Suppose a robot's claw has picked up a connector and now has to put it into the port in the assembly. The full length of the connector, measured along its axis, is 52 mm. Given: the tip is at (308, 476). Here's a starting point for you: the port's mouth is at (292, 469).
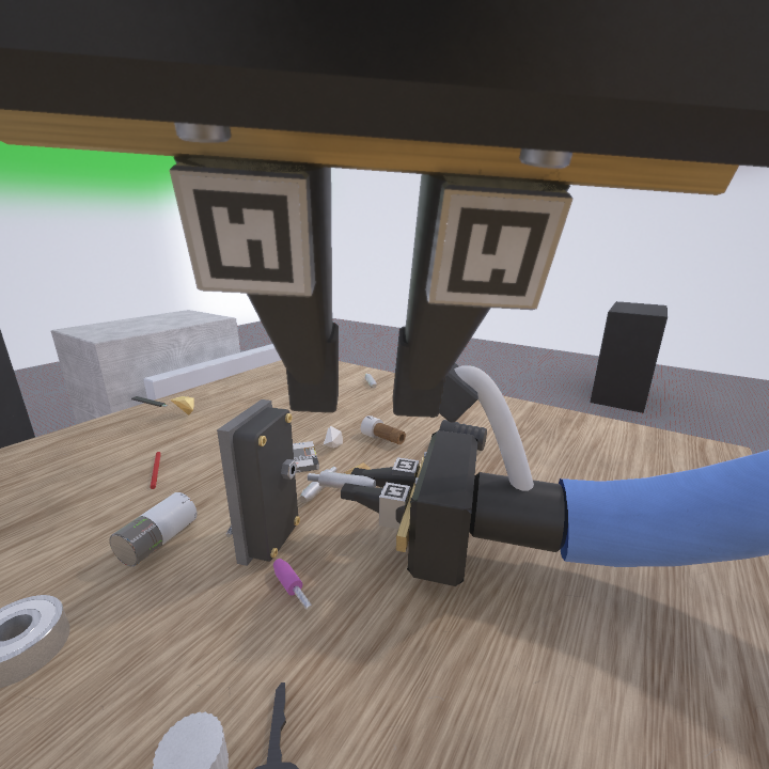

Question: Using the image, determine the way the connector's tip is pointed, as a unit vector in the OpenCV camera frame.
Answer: [-0.96, -0.05, 0.28]
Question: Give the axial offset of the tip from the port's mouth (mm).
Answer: 2
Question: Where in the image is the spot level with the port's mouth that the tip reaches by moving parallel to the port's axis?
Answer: (305, 476)
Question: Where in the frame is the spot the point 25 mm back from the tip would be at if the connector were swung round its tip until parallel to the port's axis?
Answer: (339, 482)
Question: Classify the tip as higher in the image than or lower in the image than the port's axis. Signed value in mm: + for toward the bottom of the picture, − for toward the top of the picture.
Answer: 3
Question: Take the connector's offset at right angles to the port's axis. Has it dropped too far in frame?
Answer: Yes
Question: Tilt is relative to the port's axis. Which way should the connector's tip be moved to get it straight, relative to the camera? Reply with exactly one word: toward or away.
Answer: toward
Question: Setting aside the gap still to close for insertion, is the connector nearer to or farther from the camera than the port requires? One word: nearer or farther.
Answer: farther
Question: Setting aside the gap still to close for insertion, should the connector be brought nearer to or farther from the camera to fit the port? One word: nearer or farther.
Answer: nearer
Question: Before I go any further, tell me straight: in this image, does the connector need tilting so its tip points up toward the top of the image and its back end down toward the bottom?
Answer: Yes
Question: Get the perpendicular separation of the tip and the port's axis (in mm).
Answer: 24
